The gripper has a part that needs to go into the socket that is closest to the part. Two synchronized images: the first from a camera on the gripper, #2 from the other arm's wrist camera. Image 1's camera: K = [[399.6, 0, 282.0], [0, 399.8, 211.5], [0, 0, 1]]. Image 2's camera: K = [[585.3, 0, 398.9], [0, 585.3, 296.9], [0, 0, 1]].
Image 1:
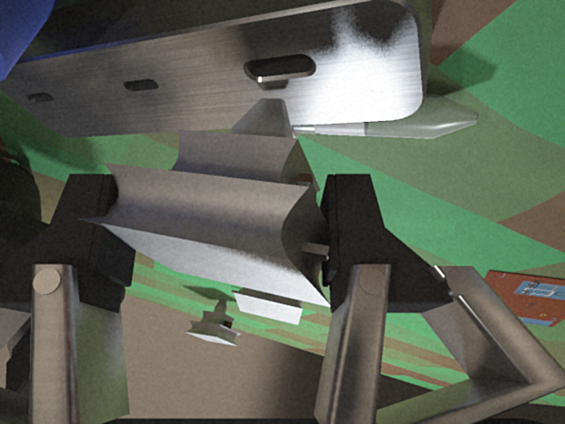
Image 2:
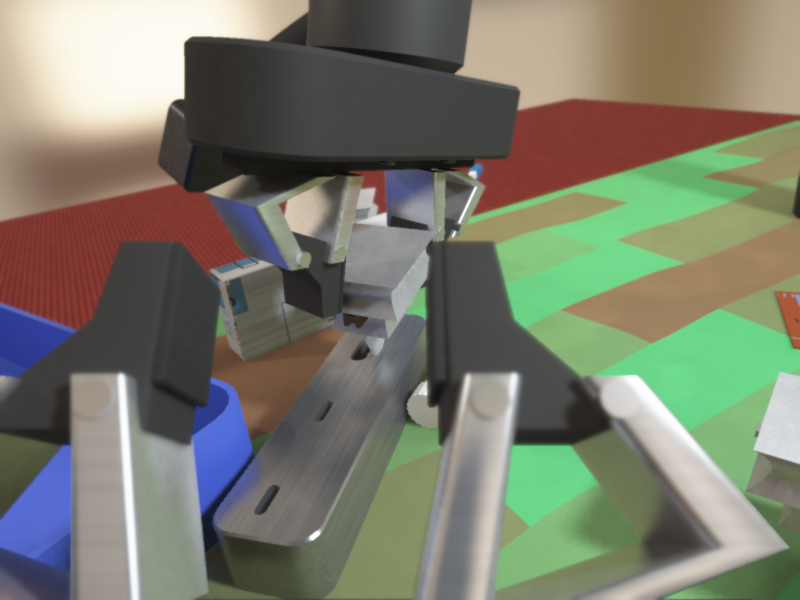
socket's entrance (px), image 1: (278, 68)
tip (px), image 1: (272, 101)
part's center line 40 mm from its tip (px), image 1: (220, 253)
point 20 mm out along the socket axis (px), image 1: (256, 138)
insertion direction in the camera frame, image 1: [0.23, -0.87, 0.43]
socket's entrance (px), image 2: (363, 348)
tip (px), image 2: (378, 350)
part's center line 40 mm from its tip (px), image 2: (369, 259)
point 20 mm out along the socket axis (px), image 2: (356, 304)
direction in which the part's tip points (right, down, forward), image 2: [0.05, 0.86, 0.51]
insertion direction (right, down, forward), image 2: [0.11, 0.90, 0.43]
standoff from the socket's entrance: 2 mm
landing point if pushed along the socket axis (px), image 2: (378, 355)
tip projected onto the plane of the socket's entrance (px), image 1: (274, 94)
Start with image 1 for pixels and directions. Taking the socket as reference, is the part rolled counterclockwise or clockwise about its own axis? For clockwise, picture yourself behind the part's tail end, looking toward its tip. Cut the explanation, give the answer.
clockwise
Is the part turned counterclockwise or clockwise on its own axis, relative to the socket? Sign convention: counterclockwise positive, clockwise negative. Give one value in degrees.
-5
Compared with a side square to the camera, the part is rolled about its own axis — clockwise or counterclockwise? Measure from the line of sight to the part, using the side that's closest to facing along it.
counterclockwise
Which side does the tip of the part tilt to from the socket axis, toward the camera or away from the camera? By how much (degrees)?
toward, 6°
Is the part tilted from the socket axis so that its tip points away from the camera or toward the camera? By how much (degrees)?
toward, 6°
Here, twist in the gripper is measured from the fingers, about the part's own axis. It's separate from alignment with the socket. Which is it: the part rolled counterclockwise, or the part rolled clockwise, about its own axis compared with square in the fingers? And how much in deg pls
counterclockwise, 17°
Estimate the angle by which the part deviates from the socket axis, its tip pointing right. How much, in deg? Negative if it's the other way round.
1
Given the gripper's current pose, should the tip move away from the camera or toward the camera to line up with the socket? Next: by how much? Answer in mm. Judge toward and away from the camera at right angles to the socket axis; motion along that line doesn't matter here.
toward, 9 mm
